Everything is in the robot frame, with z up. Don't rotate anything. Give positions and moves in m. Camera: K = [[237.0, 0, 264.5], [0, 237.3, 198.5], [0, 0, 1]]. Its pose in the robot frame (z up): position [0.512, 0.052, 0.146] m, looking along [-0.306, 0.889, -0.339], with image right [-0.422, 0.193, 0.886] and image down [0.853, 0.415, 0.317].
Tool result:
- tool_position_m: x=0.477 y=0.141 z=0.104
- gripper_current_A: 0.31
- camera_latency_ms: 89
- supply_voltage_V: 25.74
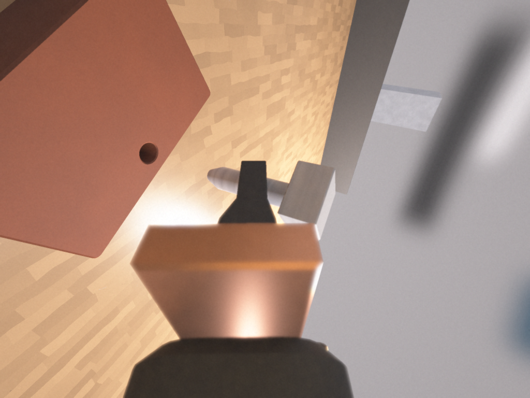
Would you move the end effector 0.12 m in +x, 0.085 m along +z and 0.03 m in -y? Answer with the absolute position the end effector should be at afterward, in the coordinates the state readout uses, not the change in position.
x=0.597 y=0.111 z=0.189
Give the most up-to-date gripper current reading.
0.31 A
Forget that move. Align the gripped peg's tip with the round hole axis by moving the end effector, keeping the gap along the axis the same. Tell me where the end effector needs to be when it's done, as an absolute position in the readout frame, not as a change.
x=0.477 y=0.141 z=0.104
